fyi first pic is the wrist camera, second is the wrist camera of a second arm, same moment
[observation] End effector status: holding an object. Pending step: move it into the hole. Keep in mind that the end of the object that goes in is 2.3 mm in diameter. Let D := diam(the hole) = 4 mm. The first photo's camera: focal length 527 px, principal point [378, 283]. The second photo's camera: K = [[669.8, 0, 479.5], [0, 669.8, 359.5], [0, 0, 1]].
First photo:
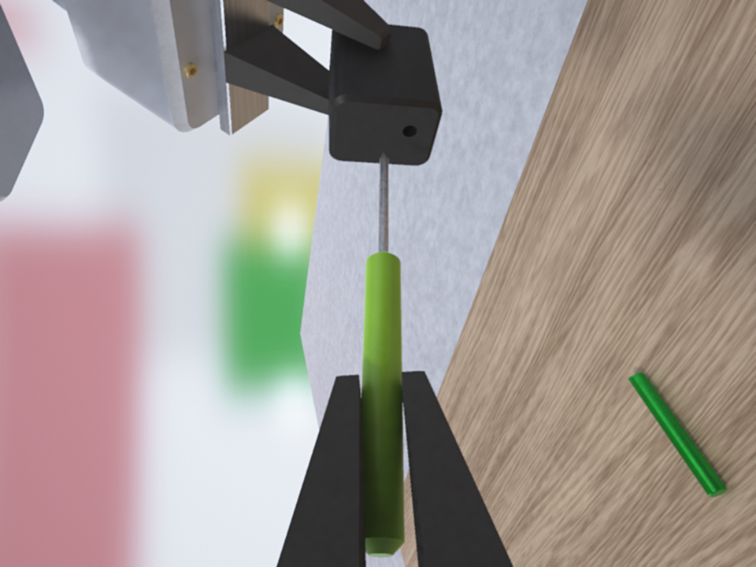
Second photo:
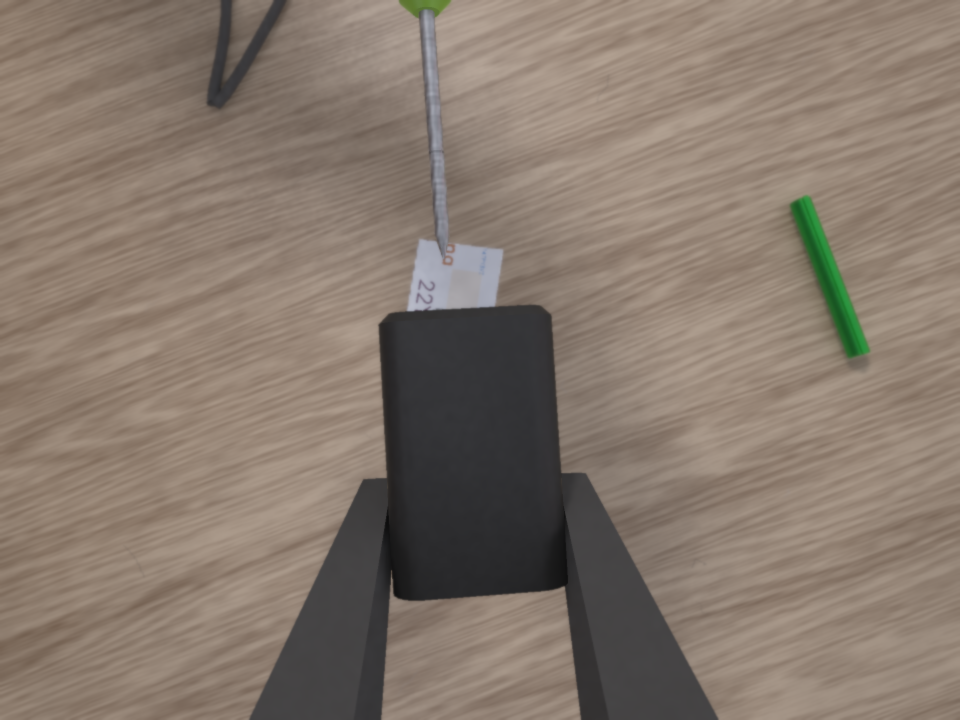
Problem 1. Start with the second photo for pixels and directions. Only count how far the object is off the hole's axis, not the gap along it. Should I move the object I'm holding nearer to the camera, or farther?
I should move it farther.
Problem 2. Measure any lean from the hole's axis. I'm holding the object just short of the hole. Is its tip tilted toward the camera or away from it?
Away from the camera.
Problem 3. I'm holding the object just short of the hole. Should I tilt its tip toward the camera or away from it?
Toward the camera.
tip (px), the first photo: [384, 150]
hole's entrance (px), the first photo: [409, 131]
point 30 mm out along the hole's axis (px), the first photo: [420, 212]
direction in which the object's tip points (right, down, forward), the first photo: [0.01, -0.81, 0.58]
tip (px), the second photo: [443, 259]
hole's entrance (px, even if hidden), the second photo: [447, 322]
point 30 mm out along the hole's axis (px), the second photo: [436, 136]
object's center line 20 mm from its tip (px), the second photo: [434, 122]
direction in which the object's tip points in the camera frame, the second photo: [0.07, 1.00, 0.05]
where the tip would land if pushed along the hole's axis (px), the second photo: [447, 317]
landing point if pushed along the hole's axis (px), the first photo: [382, 129]
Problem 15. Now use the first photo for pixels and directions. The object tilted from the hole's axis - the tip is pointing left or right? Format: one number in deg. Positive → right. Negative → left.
4
